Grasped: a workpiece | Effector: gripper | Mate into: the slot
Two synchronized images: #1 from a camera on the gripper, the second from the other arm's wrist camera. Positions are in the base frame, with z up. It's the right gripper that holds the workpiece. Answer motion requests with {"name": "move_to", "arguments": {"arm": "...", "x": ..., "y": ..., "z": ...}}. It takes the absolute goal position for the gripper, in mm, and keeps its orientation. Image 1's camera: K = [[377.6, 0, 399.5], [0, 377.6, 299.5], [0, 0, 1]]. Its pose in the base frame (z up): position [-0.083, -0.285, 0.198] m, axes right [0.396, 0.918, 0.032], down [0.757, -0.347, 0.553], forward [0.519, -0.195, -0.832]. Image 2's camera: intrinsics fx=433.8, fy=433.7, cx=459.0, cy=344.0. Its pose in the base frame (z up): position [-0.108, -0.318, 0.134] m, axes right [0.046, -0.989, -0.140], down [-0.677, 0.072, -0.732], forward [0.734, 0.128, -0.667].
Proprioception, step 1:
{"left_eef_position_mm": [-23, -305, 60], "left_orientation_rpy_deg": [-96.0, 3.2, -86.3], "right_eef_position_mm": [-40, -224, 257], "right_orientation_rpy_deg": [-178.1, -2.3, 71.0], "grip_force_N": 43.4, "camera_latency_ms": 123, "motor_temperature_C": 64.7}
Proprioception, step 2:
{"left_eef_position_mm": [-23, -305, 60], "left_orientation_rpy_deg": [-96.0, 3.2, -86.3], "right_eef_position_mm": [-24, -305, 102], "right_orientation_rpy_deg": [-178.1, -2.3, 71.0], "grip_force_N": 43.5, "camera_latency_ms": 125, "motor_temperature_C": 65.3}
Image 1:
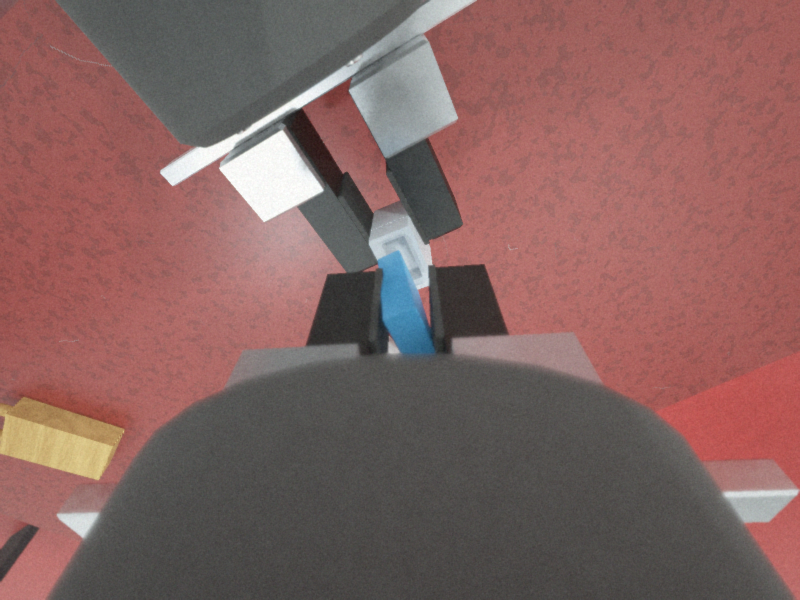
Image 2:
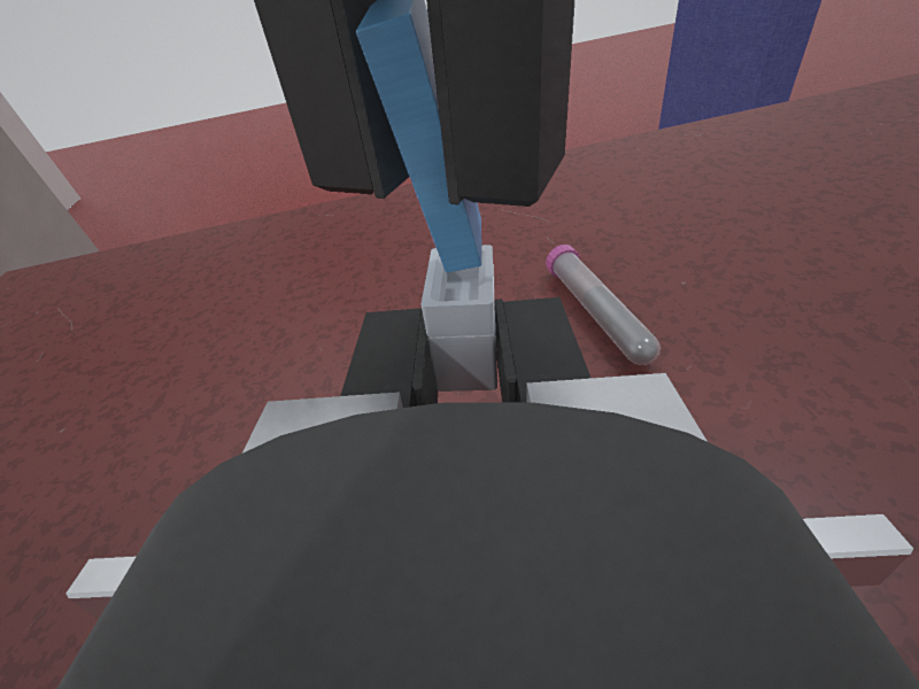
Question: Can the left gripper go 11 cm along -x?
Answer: {"name": "move_to", "arguments": {"arm": "left", "x": -133, "y": -305, "z": 60}}

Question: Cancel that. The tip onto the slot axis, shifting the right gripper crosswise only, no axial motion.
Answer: {"name": "move_to", "arguments": {"arm": "right", "x": -24, "y": -303, "z": 102}}
